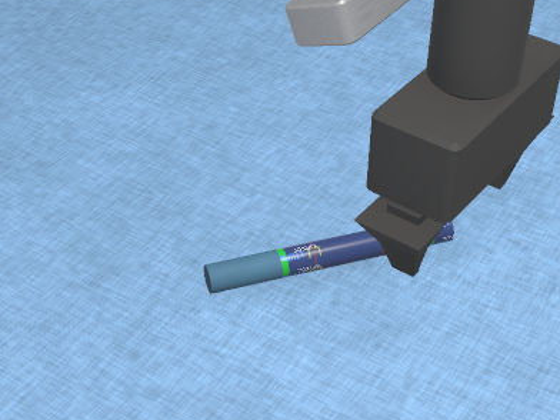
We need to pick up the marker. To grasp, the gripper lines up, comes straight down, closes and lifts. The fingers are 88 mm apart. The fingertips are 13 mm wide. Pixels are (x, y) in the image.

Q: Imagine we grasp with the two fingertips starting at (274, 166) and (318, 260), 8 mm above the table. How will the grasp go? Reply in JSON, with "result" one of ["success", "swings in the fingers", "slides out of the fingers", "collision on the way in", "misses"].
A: {"result": "collision on the way in"}
